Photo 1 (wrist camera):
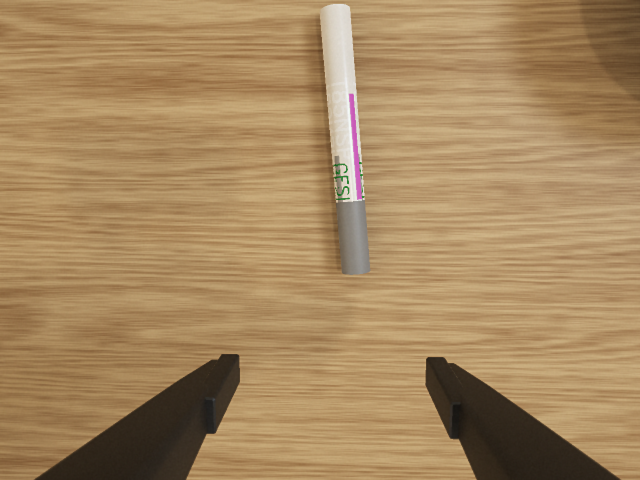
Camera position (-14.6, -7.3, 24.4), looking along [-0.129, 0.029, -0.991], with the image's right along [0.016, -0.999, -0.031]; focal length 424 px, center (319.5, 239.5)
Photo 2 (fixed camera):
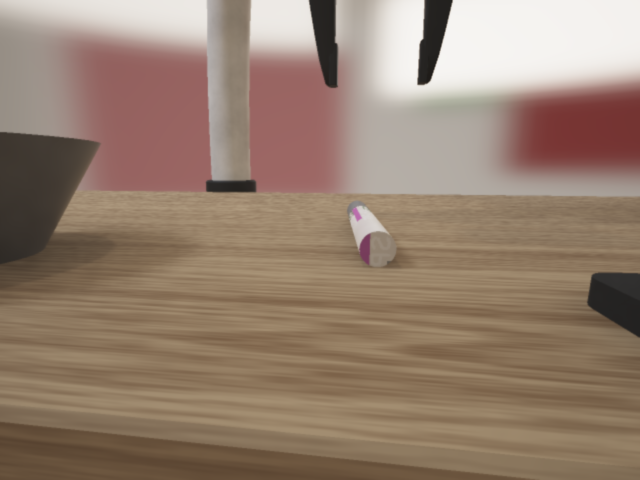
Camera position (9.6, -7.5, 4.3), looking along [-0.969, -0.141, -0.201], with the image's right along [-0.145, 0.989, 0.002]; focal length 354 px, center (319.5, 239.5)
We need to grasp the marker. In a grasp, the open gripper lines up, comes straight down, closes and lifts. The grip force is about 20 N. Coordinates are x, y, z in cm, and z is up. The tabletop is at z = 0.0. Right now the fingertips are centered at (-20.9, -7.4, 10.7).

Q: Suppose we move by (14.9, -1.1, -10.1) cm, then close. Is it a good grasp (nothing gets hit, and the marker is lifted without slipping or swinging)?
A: Yes

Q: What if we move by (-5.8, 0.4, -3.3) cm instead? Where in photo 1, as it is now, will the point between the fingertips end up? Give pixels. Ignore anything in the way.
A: (321, 465)

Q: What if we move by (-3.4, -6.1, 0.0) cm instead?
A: (507, 467)

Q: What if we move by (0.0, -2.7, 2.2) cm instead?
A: (425, 406)

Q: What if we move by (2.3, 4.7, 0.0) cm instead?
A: (192, 301)

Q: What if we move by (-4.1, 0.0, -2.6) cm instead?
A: (330, 436)

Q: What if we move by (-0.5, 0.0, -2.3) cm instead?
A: (332, 355)

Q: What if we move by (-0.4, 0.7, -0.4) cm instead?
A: (311, 375)
